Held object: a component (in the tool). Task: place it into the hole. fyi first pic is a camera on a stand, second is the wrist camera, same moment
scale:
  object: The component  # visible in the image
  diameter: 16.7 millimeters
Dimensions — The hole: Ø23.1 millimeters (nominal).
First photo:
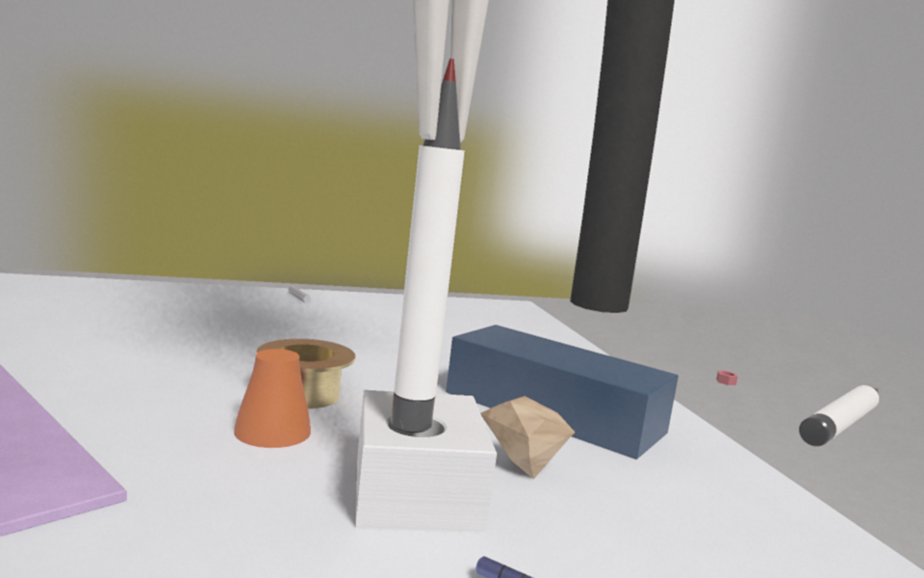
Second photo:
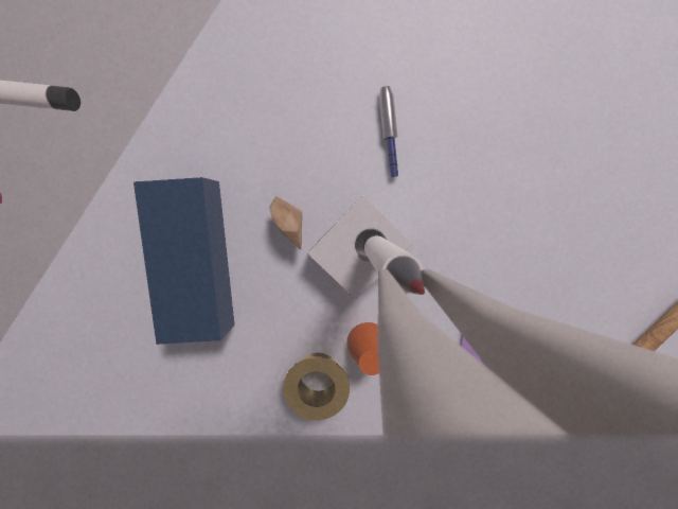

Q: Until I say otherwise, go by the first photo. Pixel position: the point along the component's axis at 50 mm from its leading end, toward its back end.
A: [424, 304]

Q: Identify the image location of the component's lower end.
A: [411, 425]

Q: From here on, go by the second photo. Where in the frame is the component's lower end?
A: [374, 246]

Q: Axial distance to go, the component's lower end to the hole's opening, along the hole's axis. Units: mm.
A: 0.2 mm

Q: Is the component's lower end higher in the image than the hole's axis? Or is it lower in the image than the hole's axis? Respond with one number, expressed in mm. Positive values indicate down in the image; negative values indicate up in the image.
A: 0.6

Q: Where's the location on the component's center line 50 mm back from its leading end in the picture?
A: [383, 254]

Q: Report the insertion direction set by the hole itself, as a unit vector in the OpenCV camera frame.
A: [0.00, -0.13, 0.99]

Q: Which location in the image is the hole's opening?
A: [370, 245]

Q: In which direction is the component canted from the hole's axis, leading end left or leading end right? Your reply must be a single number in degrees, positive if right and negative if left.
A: 0

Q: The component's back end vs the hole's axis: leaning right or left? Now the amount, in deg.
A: 0°

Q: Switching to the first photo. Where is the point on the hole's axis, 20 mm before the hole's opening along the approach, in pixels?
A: [421, 377]

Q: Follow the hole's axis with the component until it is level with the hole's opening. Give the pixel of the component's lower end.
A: [411, 425]

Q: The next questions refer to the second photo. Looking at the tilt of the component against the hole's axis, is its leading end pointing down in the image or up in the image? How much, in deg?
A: 0°

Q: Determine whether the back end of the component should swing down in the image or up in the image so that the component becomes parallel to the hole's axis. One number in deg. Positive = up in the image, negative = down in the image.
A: 0

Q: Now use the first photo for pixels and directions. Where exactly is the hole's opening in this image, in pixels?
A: [416, 424]

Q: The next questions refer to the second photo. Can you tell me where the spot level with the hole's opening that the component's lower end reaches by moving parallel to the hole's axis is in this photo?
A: [374, 246]

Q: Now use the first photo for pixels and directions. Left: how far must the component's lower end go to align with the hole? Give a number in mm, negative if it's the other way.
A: -2.1
